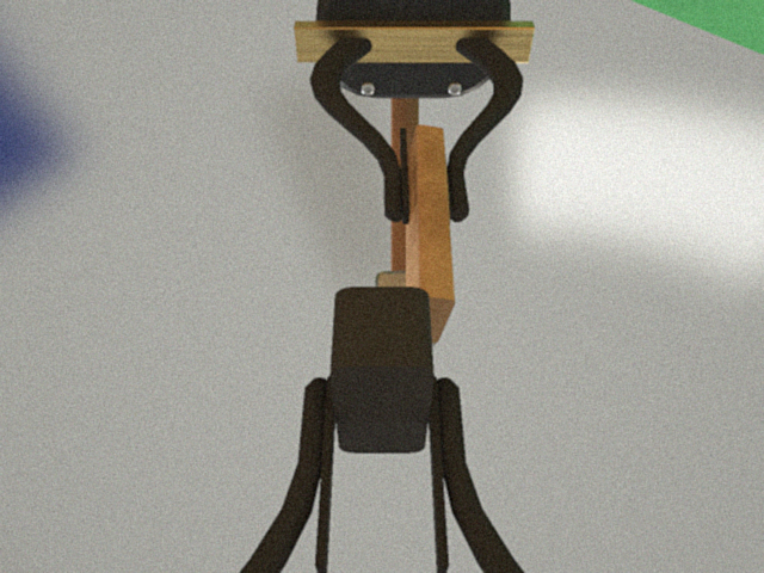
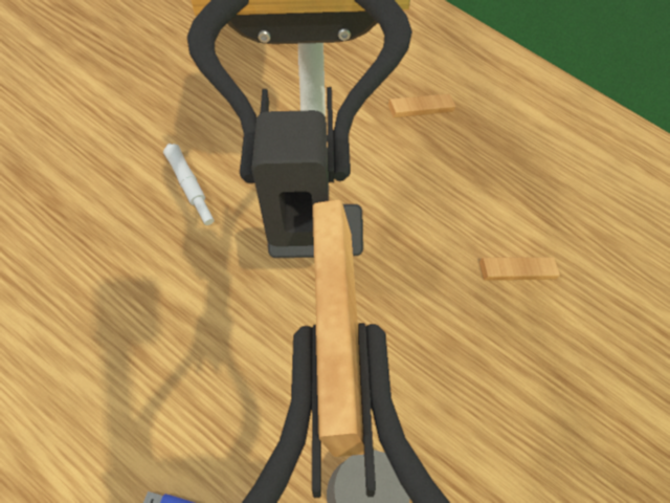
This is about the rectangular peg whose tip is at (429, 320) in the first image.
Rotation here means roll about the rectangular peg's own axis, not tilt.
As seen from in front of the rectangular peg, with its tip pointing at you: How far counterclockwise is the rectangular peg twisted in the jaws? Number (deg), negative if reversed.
-9.8
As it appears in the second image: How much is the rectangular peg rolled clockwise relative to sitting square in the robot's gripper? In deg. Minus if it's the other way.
-9.8
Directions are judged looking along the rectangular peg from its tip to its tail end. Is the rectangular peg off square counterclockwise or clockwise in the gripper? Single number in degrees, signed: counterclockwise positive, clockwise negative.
-9.8
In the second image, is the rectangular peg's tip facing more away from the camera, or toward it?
Away
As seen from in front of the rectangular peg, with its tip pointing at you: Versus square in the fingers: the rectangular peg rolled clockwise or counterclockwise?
Clockwise
